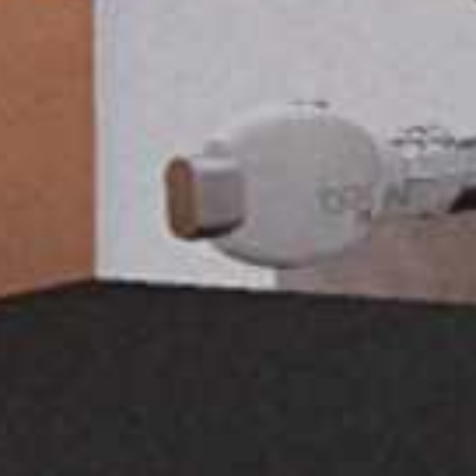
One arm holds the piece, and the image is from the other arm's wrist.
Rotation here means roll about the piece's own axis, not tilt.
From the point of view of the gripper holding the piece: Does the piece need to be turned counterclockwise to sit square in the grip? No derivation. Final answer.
No

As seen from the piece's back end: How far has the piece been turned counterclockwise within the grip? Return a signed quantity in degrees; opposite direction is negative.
11
